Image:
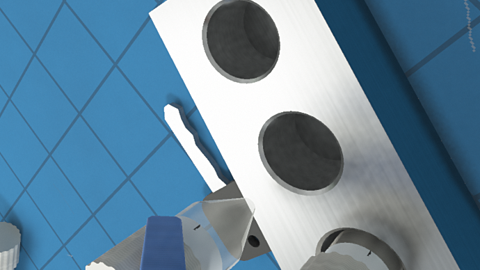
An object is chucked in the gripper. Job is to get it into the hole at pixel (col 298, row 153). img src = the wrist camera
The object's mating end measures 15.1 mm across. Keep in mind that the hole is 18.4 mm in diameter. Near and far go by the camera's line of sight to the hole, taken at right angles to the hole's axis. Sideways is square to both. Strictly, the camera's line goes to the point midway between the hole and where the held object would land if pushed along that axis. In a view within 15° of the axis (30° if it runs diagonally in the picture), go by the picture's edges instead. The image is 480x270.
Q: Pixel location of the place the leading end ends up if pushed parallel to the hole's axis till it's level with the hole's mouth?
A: (261, 193)
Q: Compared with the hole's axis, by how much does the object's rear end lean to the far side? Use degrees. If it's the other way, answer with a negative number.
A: 5
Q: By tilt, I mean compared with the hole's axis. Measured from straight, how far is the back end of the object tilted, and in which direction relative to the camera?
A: 5°, away from the camera
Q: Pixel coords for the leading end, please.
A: (248, 205)
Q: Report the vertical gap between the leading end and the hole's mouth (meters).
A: 0.0065
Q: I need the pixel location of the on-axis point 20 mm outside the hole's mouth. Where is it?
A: (255, 192)
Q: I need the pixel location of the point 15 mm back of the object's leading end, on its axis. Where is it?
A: (208, 237)
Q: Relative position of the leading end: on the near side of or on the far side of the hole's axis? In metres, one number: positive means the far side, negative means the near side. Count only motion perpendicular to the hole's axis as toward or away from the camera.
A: 0.0155
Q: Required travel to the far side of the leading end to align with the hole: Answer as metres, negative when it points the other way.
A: -0.0155
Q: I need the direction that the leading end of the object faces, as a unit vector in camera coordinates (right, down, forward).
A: [0.69, -0.28, 0.66]
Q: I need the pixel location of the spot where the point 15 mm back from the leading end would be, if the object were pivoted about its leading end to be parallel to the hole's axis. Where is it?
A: (213, 237)
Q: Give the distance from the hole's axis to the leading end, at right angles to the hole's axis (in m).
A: 0.0155
